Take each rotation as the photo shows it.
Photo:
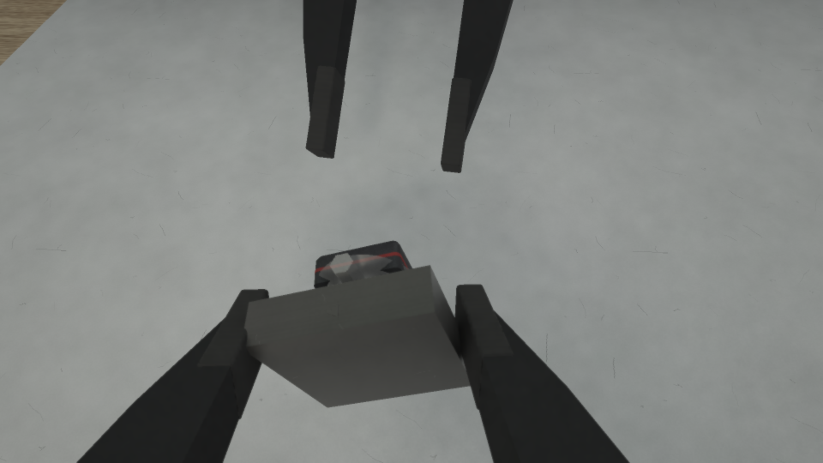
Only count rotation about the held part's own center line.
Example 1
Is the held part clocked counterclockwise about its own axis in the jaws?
yes

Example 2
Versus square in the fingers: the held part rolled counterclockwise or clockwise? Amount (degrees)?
counterclockwise, 18 deg
